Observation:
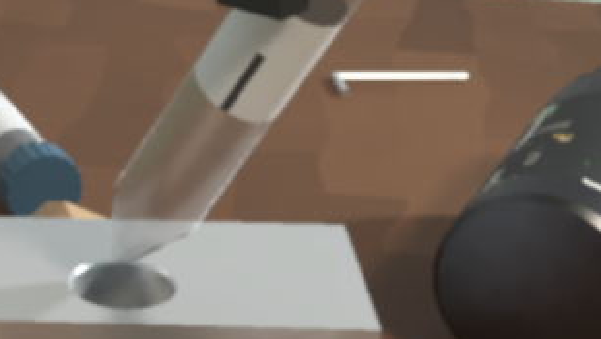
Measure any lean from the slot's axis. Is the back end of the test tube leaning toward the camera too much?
Yes
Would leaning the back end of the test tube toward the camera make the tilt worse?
Yes
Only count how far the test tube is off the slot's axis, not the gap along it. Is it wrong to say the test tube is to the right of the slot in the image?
Yes
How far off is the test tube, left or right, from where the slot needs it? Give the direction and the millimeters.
0.8 mm left
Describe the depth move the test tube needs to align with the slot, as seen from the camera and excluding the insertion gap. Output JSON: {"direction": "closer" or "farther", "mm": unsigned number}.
{"direction": "closer", "mm": 1.8}
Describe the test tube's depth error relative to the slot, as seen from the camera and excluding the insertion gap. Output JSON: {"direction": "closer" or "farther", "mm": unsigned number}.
{"direction": "farther", "mm": 1.8}
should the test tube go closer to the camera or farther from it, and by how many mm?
closer to the camera, 1.8 mm
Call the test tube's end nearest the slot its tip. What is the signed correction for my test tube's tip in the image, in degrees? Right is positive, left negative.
24°
